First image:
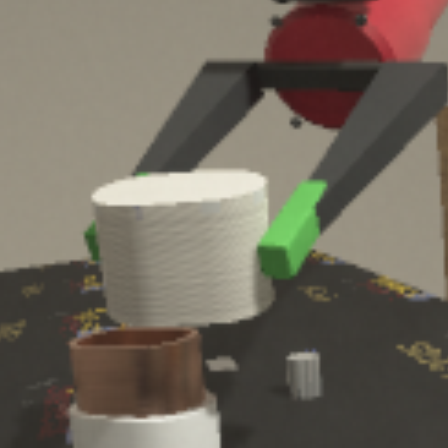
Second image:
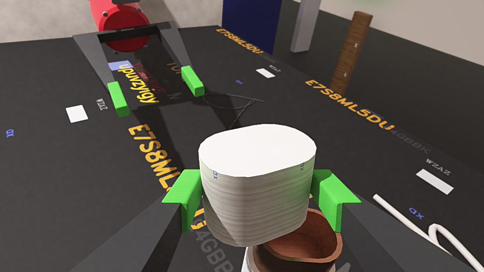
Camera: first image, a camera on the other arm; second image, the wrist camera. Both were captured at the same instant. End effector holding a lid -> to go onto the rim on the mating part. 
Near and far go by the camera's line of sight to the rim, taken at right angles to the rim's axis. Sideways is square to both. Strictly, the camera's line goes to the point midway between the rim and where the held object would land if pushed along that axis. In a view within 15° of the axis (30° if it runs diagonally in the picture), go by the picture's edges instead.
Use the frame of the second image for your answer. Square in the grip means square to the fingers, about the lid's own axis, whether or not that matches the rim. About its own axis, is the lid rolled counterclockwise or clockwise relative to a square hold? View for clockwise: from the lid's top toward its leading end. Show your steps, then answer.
Across its leading end, its midline runs from (207, 226) to (298, 195)
Square in the fingers, that would run from (205, 210) to (307, 210)
So it's rolled about 25° counterclockwise
Answer: Counterclockwise
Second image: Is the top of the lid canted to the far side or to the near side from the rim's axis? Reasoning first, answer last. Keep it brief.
Leading end at (256, 210)
30 mm back along its center line: (257, 155)
If it were straight, that would be at (266, 163)
The difference has a component of 6.1 px to the far side
At about 1.64 px/mm, that's 6.1 / 1.64 = 3.7 mm
Its top leans asin(3.7 / 30) = 7° that way, so its leading end points to the near side
Answer: Far side
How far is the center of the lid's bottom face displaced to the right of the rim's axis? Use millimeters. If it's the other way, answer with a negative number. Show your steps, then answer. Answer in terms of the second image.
Leading end at (256, 210), rim at (299, 231)
Gap along the axis ≈ 11.3 mm
Pushed straight on, it lands at (253, 224)
Its miss has a component of 47.1 px left
Scale that way ≈ 2.07 px/mm
Offset = 47.1 / 2.07 = 22.8 mm
Answer: -22.8
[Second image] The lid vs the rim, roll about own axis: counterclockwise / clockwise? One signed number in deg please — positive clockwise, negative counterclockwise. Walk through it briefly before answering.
Across its leading end, its midline runs from (207, 226) to (298, 195)
Matched to the rim, that would run from (205, 210) to (307, 210)
So it's rolled about 25° counterclockwise
Answer: -25
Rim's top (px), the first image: (133, 337)
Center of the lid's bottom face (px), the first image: (190, 302)
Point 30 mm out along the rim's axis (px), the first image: (121, 241)
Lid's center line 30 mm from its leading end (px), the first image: (180, 203)
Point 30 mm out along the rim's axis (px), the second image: (316, 191)
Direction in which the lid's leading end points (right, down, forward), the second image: [0.00, 0.89, 0.45]
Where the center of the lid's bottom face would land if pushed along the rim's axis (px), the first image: (194, 339)
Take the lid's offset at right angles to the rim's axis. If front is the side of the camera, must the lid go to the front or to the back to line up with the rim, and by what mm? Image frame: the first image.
To the back, 14.7 mm.
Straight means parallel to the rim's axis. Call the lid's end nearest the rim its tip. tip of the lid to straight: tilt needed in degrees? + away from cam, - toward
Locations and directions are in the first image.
-12°
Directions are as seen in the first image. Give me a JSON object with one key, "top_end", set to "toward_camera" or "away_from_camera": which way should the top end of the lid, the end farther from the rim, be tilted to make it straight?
{"top_end": "away_from_camera"}
